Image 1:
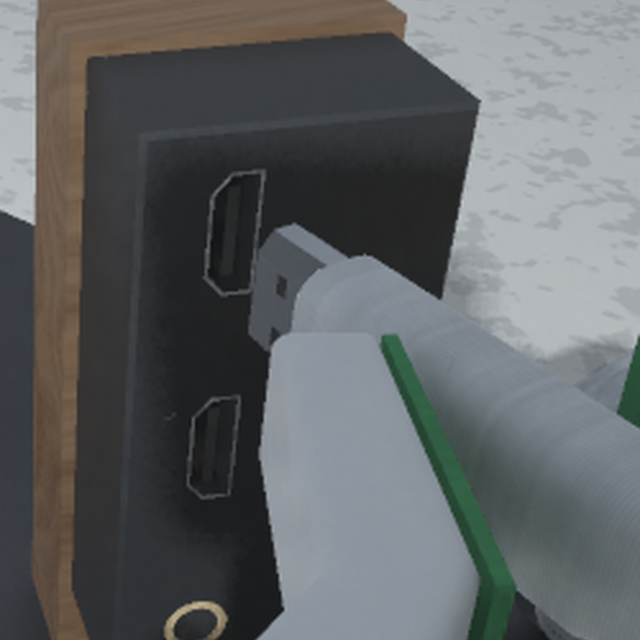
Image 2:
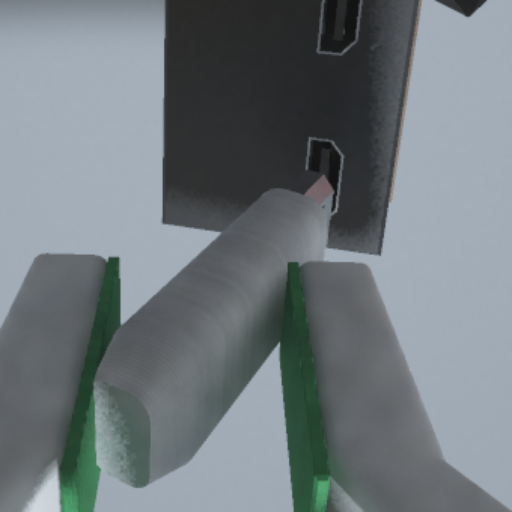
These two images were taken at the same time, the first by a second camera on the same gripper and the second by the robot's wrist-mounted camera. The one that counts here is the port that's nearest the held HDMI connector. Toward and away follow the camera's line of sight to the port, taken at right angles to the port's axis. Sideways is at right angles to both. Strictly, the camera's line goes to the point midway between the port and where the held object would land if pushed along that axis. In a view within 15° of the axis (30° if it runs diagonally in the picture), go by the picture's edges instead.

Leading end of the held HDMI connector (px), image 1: (268, 287)
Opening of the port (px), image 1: (233, 235)
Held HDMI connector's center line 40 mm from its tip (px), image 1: (588, 520)
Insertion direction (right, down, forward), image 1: [-0.18, -0.50, 0.84]
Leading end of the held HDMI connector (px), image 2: (316, 214)
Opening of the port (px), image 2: (322, 181)
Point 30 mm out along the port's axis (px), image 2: (302, 293)
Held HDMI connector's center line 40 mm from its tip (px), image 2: (173, 374)
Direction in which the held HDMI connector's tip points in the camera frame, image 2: [0.47, -0.32, 0.82]
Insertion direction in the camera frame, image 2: [0.18, -0.39, 0.90]
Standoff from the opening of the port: 10.7 mm
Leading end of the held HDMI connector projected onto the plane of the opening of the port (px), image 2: (322, 180)
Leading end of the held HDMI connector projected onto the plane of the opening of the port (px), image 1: (232, 237)

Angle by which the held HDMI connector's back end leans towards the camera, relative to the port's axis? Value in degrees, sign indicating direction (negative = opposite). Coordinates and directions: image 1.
-11.2

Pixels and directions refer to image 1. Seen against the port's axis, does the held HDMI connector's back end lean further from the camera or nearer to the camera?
Further

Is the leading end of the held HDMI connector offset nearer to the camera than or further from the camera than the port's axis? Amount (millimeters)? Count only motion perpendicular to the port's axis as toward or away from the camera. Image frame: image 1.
Further, 0.2 mm

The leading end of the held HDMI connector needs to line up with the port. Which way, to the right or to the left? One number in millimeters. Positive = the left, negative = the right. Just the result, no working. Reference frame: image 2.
0.0
